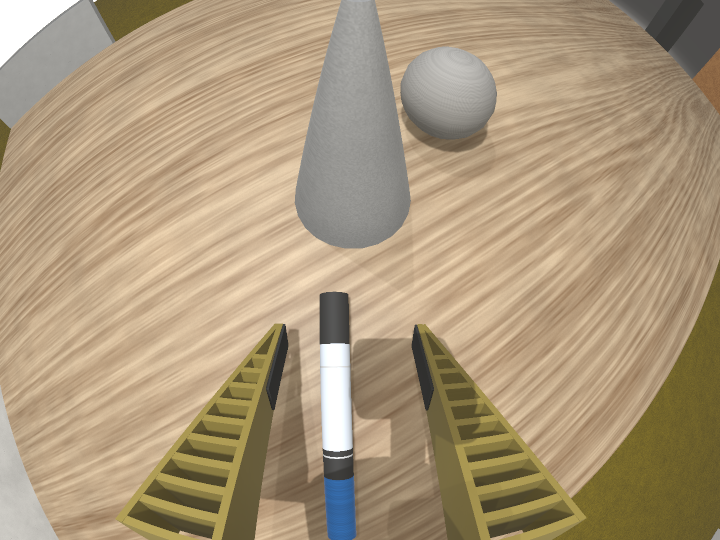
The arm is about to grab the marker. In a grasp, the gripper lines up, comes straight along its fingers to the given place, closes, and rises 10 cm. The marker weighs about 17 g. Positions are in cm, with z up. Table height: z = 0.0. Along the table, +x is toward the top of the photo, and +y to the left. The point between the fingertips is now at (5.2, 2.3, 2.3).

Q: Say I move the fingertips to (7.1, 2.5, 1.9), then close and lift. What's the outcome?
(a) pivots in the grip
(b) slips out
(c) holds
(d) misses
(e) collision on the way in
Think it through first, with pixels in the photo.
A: Open fingertips: (286, 298) and (406, 299)
Their height above the table: 1.9 cm
Way in: clear.
The fingers overlap it by 0.2 cm from their tips.
They meet a corner or a slope.
That's too steep for friction to hold.
Answer: b
